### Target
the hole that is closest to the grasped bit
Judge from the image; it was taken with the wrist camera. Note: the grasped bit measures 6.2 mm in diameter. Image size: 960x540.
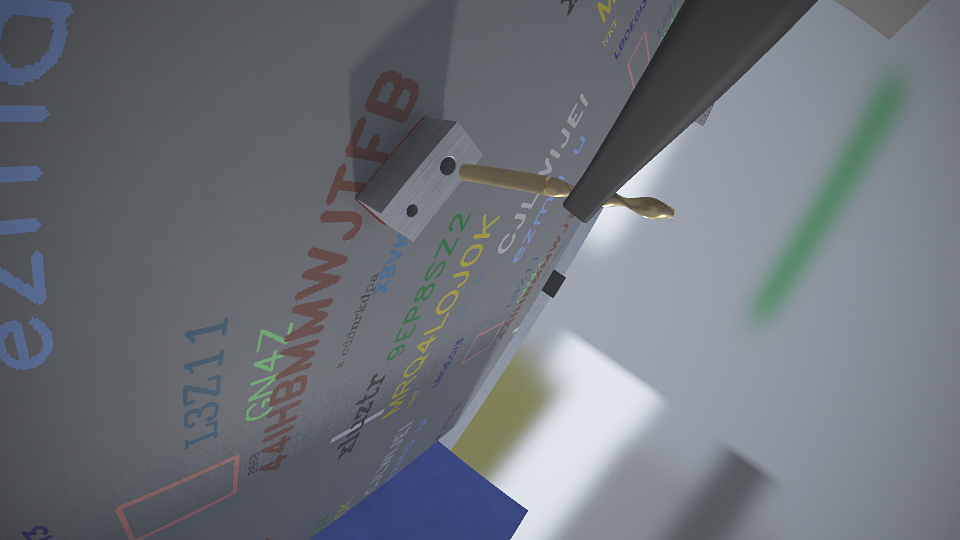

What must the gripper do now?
Tilt the grasped bit's tail end 7.7 degrees toward the bottom of the picture and 17.6 degrees toward the viewer, pivoting on its leading end. Then slide it straight in.
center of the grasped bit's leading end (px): [462, 171]
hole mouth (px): [448, 166]
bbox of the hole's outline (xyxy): [440, 156, 456, 175]
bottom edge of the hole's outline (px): [445, 175]
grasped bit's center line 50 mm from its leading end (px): [602, 196]
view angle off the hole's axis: 37.0 degrees
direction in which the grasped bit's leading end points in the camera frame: [-0.85, -0.27, 0.45]
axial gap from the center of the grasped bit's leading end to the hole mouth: 9.3 mm
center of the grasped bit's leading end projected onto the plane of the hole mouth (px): [447, 166]
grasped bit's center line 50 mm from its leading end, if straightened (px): [576, 210]
